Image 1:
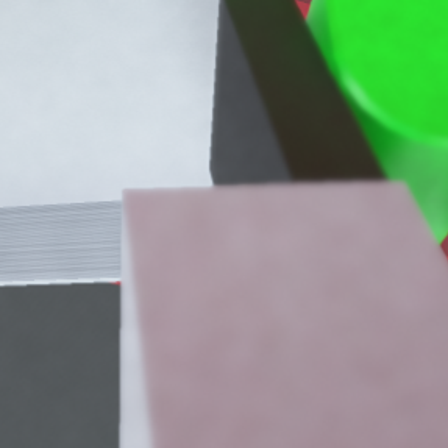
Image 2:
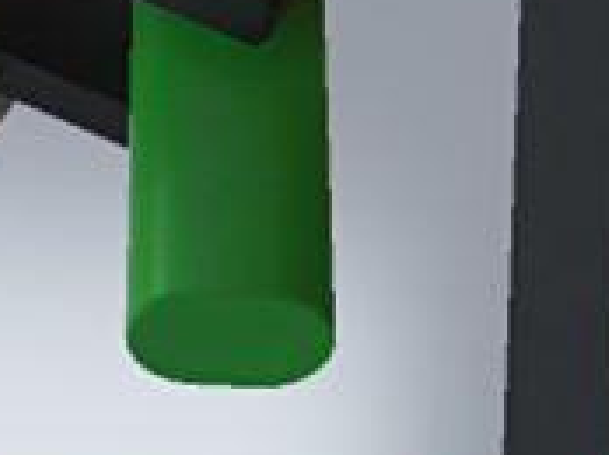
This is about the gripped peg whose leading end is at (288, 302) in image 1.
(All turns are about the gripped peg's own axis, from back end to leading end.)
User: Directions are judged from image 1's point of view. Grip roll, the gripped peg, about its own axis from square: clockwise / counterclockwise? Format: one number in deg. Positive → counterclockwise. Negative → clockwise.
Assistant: -6
